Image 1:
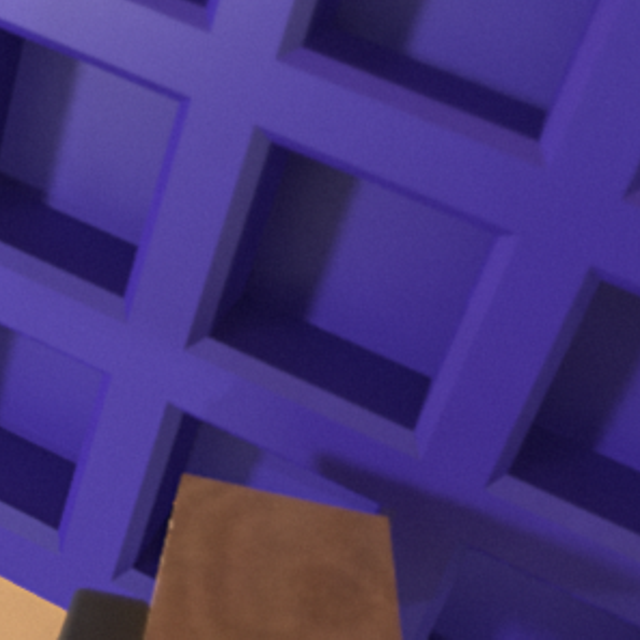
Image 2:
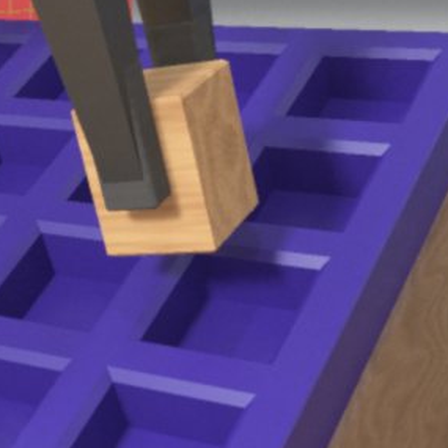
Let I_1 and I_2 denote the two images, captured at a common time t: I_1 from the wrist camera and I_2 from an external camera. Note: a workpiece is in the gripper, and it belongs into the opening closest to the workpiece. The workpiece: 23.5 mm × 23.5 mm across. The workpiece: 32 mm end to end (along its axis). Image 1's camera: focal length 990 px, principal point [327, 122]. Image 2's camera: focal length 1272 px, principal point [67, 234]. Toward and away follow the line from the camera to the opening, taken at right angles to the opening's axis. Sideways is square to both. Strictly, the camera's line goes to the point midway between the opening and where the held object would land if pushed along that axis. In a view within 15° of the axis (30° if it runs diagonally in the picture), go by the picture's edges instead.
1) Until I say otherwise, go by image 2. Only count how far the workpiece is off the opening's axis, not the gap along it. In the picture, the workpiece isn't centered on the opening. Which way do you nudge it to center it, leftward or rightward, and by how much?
Rightward, 5 mm
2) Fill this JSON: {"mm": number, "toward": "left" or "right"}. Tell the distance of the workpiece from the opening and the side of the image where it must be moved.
{"mm": 5, "toward": "right"}
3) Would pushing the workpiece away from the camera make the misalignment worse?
Yes
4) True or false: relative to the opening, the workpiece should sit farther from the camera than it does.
False
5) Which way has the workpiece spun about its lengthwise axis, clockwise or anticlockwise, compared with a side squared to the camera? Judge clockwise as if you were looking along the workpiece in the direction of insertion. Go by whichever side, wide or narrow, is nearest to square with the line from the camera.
clockwise
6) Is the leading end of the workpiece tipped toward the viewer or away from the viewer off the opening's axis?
toward
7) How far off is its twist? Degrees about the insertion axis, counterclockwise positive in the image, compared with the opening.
+5
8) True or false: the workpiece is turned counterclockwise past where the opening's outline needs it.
True
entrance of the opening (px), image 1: [245, 548]
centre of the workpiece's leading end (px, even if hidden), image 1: [262, 580]
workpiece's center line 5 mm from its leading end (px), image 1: [260, 610]
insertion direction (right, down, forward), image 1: [0.27, -0.27, 0.92]
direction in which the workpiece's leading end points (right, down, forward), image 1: [-0.01, -0.23, 0.97]
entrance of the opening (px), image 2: [228, 297]
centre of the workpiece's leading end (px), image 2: [184, 231]
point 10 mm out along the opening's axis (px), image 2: [219, 259]
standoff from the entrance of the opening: 12 mm
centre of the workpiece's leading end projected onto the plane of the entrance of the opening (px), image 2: [196, 278]
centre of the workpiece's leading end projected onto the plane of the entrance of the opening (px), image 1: [295, 511]
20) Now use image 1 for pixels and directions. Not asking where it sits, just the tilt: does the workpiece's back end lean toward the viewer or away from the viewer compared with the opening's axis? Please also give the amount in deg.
toward, 9°
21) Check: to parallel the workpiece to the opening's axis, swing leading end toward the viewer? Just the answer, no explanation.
yes
